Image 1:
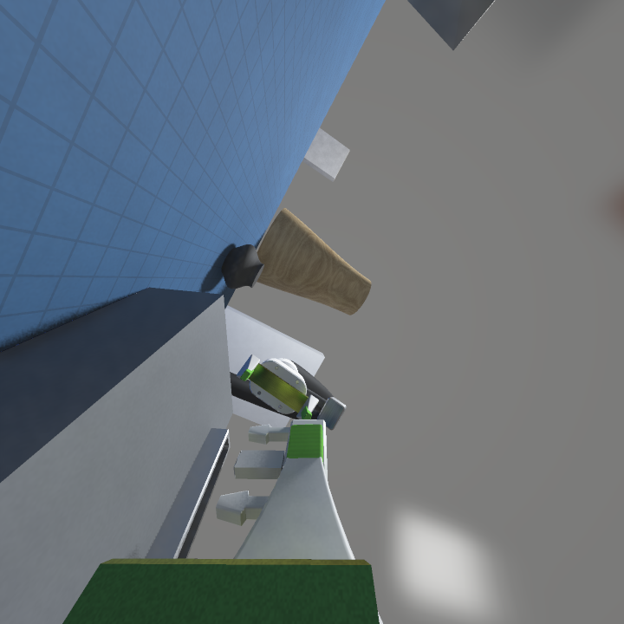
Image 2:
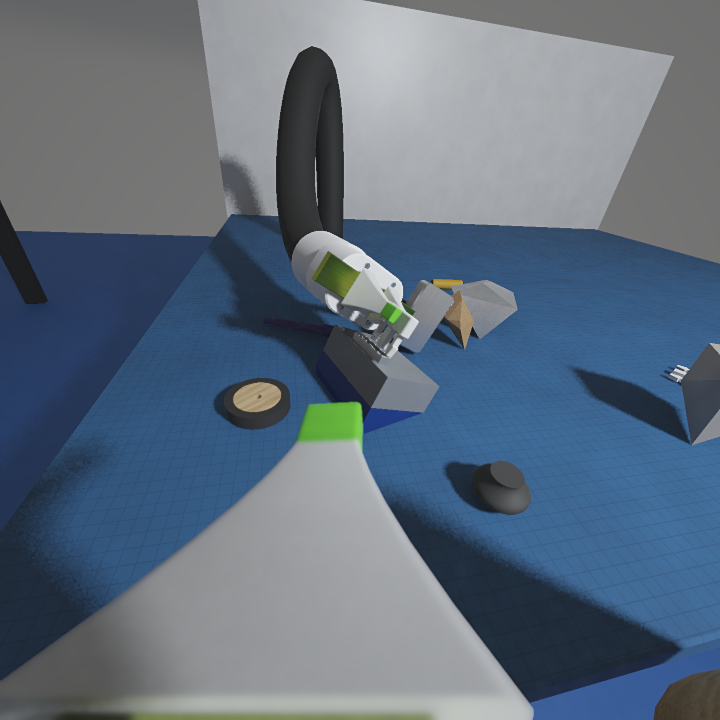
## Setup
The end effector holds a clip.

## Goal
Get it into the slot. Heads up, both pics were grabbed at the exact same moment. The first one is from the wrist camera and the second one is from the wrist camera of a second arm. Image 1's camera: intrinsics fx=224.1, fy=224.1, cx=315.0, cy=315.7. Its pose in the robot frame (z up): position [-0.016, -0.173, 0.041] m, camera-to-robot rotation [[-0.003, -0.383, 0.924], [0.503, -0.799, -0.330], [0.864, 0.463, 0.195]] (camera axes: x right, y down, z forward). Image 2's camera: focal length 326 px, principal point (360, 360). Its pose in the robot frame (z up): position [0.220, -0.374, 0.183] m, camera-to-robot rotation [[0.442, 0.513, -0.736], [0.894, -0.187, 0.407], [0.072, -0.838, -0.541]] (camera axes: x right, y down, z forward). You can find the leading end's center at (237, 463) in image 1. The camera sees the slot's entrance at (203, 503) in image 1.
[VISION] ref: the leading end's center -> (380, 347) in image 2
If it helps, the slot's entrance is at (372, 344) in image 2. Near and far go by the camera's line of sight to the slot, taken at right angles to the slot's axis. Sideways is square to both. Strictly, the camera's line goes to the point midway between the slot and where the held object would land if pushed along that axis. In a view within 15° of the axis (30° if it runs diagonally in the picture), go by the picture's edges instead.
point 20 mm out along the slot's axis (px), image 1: (271, 508)
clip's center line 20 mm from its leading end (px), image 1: (292, 464)
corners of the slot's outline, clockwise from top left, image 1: (227, 436), (229, 447), (163, 615), (157, 605)
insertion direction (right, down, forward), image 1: [-1.00, -0.09, -0.02]
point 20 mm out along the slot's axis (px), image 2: (383, 322)
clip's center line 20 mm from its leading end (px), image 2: (394, 324)
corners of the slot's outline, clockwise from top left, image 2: (358, 332), (363, 334), (388, 356), (382, 355)
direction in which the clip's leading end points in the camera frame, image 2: [-0.51, 0.83, 0.24]
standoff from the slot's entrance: 5 mm
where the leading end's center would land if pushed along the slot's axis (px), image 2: (377, 352)
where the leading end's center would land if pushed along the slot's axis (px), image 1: (224, 462)
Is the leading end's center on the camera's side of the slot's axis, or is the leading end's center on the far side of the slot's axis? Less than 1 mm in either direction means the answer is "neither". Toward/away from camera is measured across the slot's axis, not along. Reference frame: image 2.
camera's side
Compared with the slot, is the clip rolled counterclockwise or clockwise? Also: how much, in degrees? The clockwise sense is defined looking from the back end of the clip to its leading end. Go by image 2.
13° clockwise
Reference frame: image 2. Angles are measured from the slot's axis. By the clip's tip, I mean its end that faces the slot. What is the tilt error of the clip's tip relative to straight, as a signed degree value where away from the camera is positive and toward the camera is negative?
-4°
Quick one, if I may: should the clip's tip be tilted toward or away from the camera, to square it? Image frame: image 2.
Away
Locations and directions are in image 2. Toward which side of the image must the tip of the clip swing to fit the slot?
Right
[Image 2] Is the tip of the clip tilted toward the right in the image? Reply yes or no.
no
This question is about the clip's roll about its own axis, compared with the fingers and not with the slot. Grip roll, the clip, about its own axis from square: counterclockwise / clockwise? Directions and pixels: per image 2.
clockwise
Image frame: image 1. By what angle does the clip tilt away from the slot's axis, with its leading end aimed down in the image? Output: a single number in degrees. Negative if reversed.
3
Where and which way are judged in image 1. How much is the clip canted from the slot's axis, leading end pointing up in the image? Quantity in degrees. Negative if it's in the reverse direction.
-3
